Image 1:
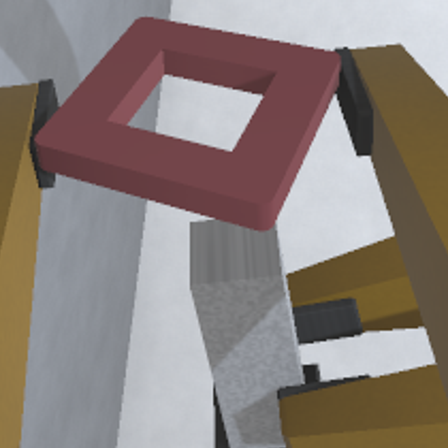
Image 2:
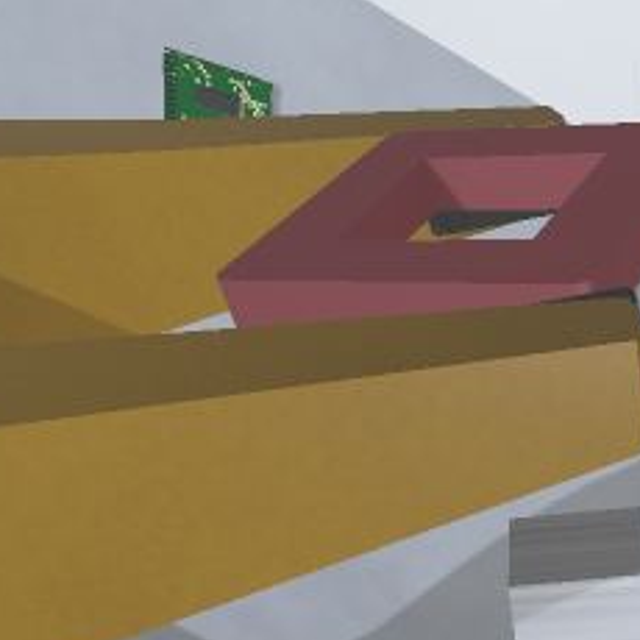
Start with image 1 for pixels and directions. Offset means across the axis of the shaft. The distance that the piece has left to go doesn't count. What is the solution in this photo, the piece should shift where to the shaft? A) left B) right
B
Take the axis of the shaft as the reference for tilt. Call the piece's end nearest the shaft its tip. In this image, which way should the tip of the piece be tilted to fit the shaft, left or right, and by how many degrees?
Right, 7 degrees
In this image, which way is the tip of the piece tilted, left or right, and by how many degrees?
Left, 7 degrees
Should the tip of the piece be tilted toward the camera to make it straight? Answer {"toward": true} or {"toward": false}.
{"toward": true}
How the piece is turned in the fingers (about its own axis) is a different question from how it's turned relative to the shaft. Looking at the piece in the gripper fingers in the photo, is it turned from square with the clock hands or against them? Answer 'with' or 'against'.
with
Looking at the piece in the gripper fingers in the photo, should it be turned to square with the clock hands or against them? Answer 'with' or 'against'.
against
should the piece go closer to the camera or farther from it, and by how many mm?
farther from the camera, 5.1 mm
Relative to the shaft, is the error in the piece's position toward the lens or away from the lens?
Toward the lens
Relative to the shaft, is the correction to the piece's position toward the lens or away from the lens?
Away from the lens
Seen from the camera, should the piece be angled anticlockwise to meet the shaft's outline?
Yes
